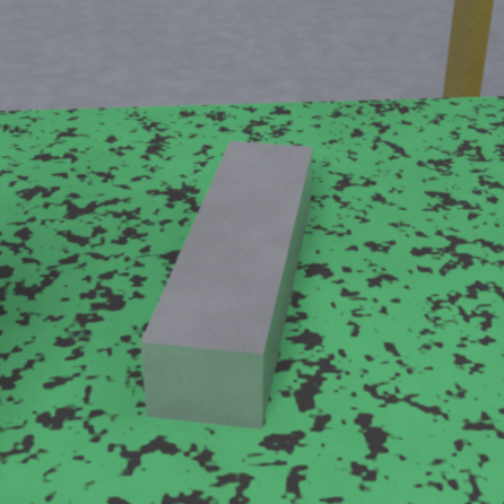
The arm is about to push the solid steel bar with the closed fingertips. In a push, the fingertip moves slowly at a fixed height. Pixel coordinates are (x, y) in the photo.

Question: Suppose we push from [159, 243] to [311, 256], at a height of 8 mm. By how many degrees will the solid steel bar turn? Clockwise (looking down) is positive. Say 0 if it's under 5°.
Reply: 39
